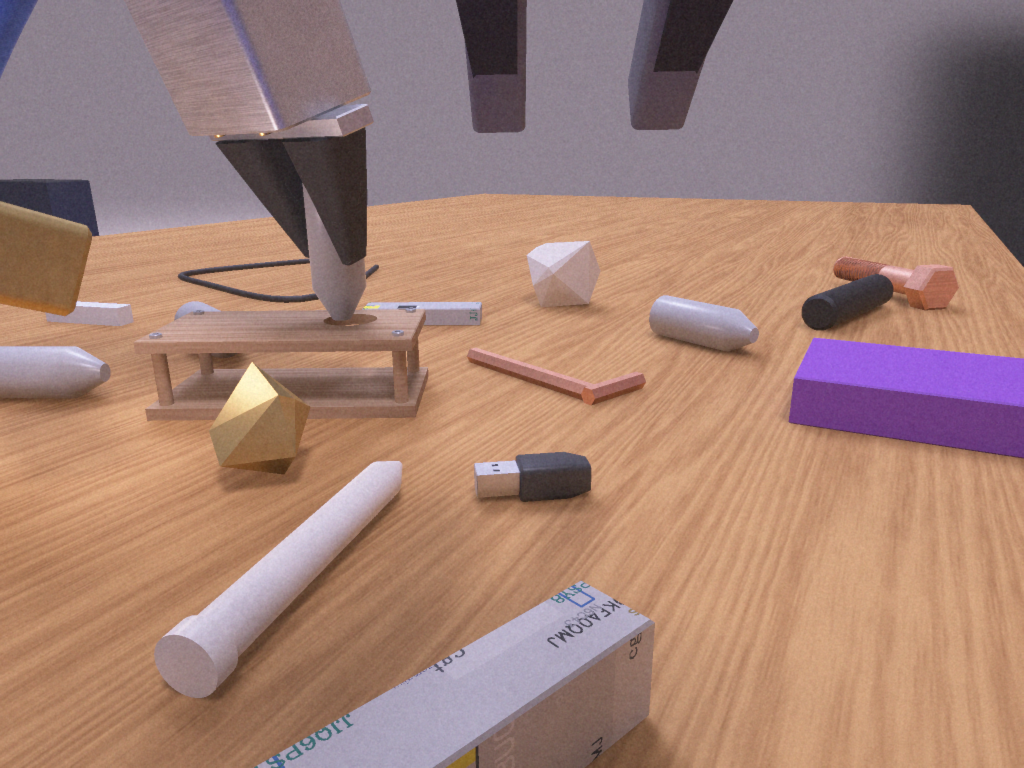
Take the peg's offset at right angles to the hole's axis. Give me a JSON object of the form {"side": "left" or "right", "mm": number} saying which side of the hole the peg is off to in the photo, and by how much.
{"side": "left", "mm": 3.1}
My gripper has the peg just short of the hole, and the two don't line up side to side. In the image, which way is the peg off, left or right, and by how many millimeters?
Left, 3.1 mm
